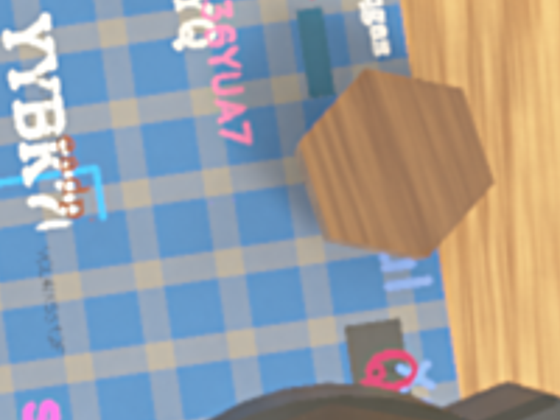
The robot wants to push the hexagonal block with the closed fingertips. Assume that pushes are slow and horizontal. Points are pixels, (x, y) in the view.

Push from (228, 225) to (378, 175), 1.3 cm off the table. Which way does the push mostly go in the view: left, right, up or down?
right

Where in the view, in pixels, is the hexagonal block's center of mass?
(391, 167)

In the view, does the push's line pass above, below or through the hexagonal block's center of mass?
Through it

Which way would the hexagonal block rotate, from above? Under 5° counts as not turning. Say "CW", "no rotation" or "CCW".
no rotation
